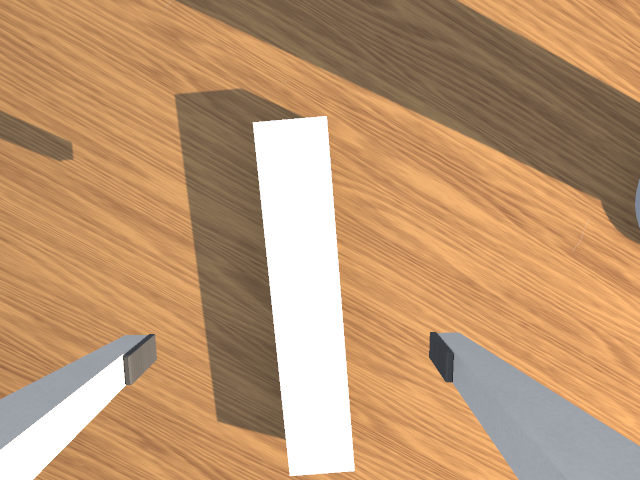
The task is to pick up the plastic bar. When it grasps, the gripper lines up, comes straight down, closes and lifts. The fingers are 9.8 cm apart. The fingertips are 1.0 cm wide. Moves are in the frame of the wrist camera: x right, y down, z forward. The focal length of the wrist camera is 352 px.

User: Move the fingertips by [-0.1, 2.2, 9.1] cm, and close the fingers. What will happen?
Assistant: It's held firmly, and lifts cleanly.
